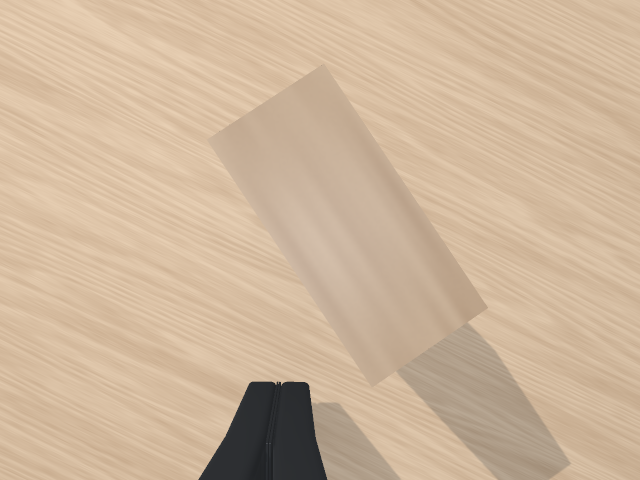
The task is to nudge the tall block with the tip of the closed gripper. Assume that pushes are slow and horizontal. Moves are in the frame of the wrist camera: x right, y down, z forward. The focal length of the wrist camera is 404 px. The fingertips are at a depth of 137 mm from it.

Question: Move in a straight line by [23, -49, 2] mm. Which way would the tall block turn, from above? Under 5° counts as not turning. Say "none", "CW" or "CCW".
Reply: CCW
